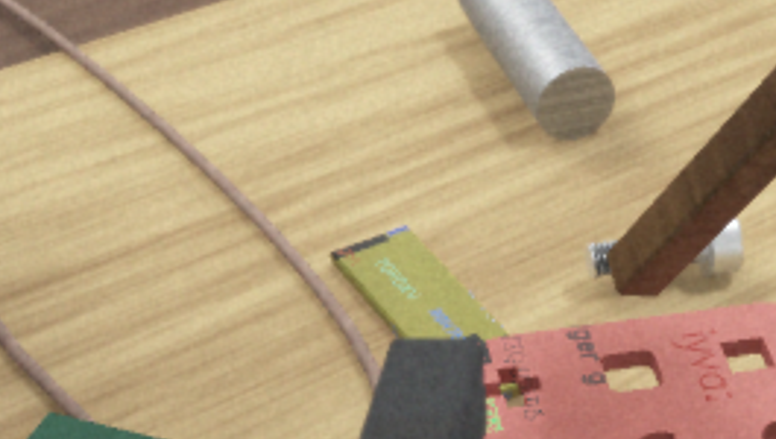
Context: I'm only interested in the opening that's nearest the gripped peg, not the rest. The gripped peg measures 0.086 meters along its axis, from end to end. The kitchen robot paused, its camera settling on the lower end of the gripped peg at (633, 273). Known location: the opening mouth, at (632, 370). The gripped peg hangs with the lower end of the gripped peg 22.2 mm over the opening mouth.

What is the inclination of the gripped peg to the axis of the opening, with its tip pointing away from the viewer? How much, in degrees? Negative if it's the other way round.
15
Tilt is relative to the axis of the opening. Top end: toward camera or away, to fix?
away
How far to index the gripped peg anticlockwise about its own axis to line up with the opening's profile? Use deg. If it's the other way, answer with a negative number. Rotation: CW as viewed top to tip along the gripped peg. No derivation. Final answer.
-6
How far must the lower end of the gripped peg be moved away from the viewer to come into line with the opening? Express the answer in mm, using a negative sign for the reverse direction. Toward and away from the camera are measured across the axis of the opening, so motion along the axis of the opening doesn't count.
-0.7
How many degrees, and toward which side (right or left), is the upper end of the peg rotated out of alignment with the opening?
27° to the right
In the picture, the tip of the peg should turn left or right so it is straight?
right
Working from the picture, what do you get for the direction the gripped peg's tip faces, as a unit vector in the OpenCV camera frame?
[-0.51, 0.44, 0.74]
